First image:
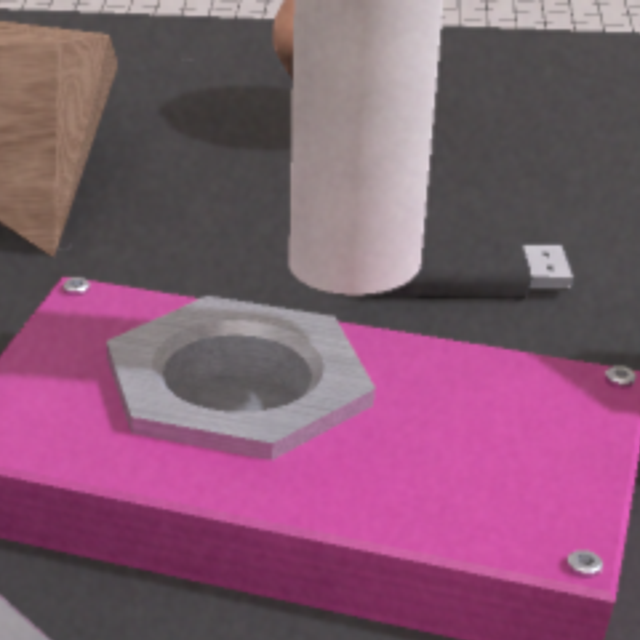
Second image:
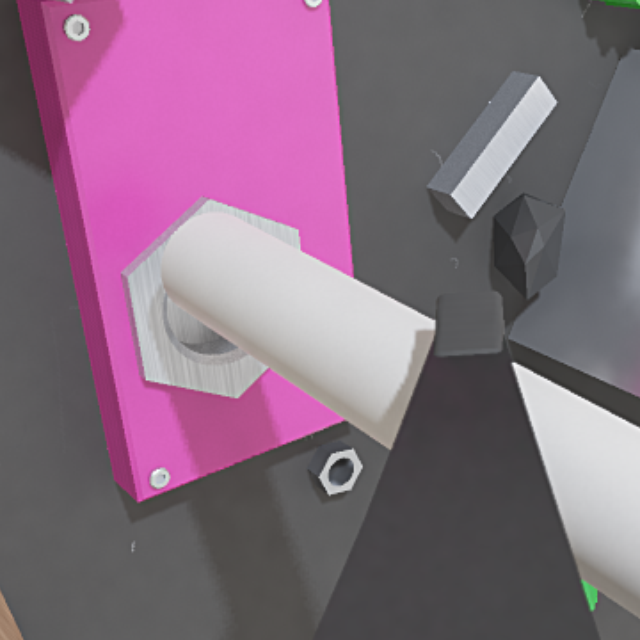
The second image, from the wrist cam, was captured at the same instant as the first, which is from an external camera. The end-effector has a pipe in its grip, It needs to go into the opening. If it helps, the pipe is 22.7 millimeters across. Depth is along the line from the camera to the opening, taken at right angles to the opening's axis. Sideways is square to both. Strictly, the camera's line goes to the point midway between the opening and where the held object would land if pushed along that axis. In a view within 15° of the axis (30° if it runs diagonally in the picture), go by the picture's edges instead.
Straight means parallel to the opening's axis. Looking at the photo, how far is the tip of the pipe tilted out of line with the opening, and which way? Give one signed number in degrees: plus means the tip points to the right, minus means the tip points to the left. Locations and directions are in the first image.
3°

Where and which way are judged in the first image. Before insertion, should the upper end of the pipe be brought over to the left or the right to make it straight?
right

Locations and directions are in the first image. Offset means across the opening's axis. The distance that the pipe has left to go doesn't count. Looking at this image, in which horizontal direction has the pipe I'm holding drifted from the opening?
To the right.

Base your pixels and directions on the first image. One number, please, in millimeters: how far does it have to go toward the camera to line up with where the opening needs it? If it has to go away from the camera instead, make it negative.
+6.4 mm

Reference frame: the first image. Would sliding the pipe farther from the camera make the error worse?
Yes

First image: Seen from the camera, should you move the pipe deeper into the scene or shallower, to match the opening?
Shallower
